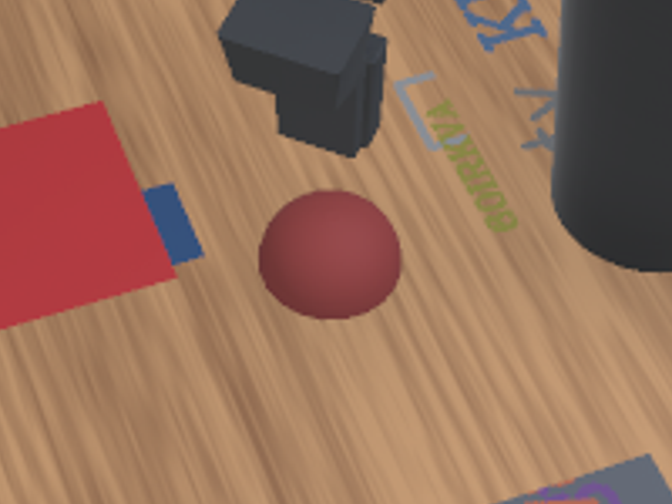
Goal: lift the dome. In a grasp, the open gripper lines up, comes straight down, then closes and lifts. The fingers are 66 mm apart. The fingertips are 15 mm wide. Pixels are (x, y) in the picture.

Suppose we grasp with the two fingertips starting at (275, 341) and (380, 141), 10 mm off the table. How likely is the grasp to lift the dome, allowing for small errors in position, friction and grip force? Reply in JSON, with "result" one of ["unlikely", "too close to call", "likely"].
{"result": "too close to call"}
